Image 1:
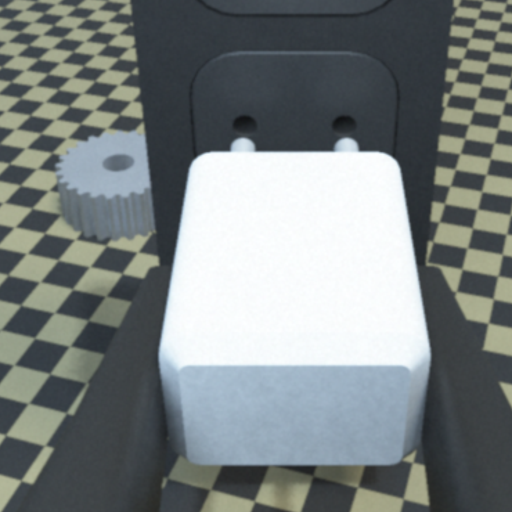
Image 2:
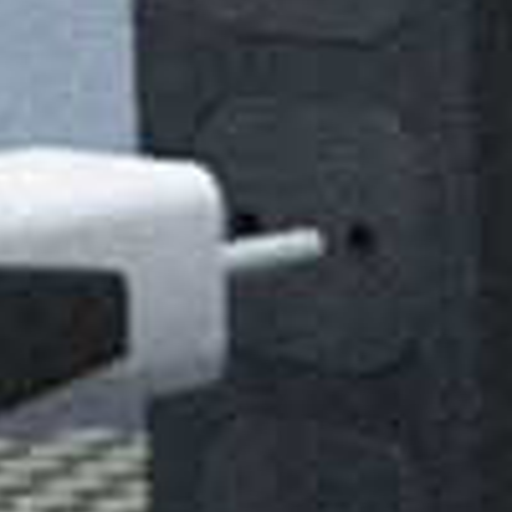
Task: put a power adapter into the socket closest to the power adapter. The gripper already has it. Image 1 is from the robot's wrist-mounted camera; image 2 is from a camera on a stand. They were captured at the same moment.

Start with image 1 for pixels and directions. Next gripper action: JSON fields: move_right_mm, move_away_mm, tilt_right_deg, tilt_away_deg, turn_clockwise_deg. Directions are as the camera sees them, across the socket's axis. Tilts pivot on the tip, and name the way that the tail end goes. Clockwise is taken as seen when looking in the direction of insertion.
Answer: {"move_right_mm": 0.0, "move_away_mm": -0.1, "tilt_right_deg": 0, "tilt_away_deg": 0, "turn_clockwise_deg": 0}
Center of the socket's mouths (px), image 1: (294, 125)
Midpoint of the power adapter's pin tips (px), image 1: (294, 147)
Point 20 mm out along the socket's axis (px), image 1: (294, 184)
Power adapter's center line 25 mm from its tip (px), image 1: (294, 229)
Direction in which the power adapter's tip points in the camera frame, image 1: [0.00, -0.58, 0.81]
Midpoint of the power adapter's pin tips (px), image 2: (256, 242)
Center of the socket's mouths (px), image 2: (303, 234)
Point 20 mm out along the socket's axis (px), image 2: (175, 255)
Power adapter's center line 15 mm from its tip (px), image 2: (159, 259)
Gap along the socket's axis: 0.0075 m
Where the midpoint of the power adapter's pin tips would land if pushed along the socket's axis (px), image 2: (303, 235)
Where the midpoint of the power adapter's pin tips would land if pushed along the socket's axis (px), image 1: (294, 126)
